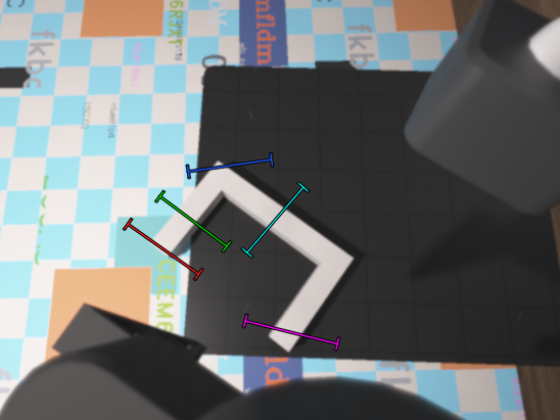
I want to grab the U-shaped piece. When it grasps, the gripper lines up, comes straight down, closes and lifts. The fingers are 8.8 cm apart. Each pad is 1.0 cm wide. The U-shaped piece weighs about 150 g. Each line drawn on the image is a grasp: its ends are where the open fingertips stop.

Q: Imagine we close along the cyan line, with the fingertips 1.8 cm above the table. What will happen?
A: It's held firmly, and lifts cleanly.
